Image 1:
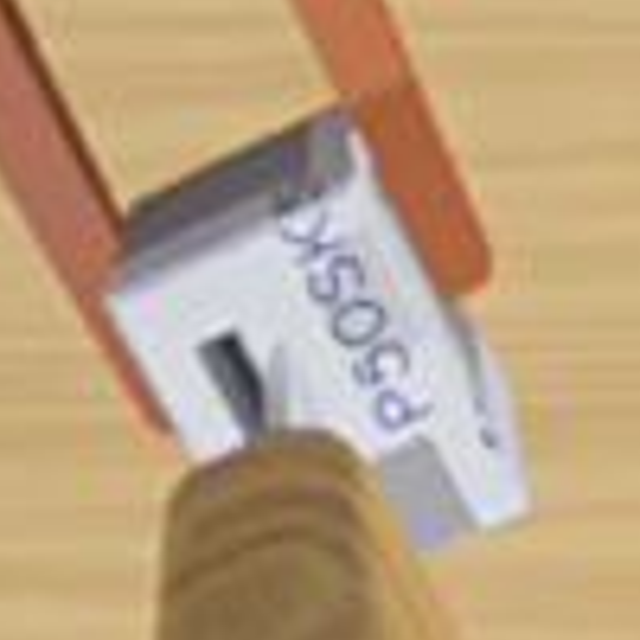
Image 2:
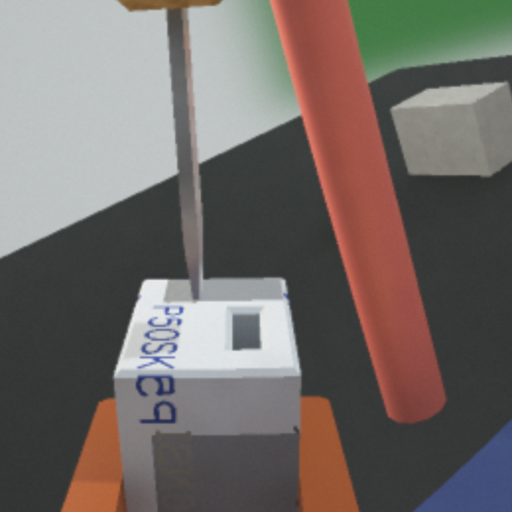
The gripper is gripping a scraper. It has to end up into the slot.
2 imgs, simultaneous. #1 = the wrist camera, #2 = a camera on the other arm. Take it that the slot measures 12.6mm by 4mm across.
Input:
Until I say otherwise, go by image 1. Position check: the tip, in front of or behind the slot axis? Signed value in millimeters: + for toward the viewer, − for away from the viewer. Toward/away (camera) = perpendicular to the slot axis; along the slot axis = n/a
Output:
4.7

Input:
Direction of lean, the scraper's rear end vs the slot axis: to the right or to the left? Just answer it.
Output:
right

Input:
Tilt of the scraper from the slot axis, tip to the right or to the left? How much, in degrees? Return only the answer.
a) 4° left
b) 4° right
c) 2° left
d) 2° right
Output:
c

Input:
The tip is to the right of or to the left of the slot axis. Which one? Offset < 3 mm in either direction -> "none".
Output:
right

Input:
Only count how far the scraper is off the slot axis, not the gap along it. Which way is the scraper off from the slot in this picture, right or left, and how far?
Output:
Right, 4.4 mm
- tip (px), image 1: (304, 383)
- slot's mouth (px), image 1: (247, 403)
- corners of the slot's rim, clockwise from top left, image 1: (190, 349), (233, 329), (304, 456), (261, 476)
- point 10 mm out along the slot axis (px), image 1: (243, 451)
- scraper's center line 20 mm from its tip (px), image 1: (310, 482)
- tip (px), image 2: (198, 287)
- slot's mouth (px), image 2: (246, 326)
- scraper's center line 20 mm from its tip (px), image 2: (186, 138)
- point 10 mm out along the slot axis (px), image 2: (245, 258)
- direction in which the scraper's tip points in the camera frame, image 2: [0.06, 0.98, 0.18]
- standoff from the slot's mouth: 6.6 mm
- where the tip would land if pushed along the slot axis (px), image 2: (199, 332)
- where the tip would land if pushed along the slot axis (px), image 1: (305, 354)
